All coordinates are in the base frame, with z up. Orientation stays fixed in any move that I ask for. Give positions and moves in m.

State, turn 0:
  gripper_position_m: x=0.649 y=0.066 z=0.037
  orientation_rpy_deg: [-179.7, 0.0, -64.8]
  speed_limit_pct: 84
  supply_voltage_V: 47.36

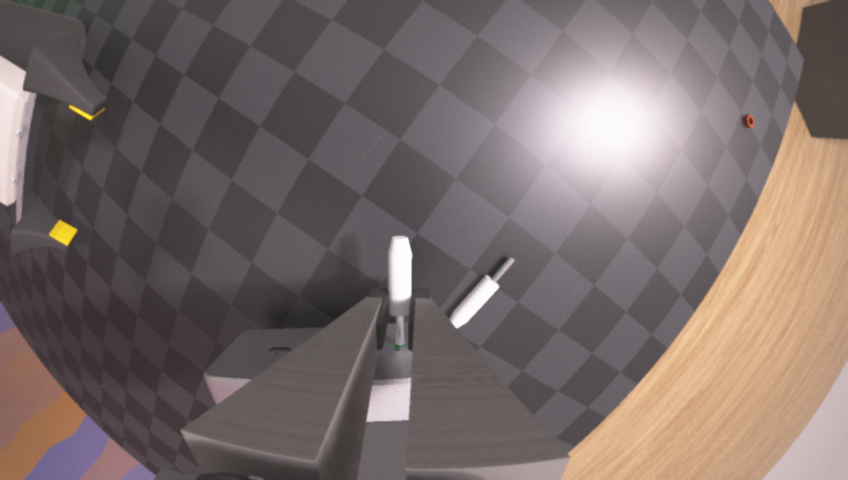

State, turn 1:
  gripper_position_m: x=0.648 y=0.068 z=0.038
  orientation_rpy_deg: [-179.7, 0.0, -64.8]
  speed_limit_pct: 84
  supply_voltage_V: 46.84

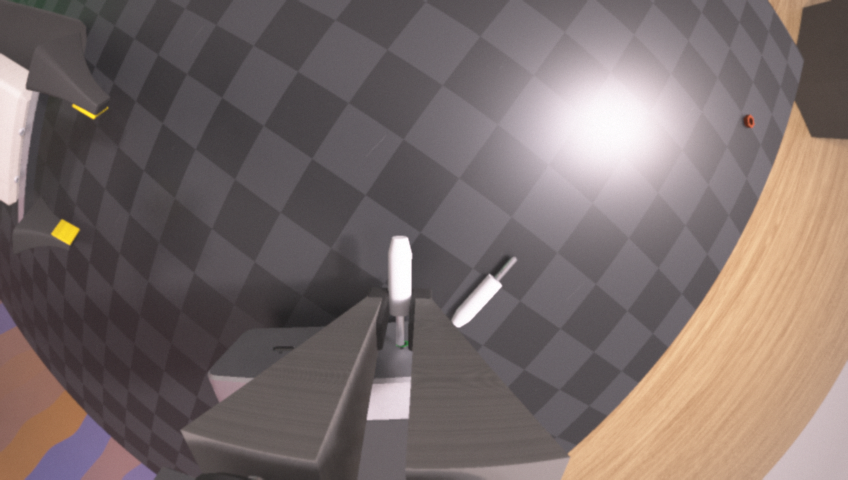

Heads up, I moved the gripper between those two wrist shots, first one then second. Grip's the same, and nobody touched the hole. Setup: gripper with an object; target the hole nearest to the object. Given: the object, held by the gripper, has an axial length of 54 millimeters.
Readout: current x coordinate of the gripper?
0.648 m
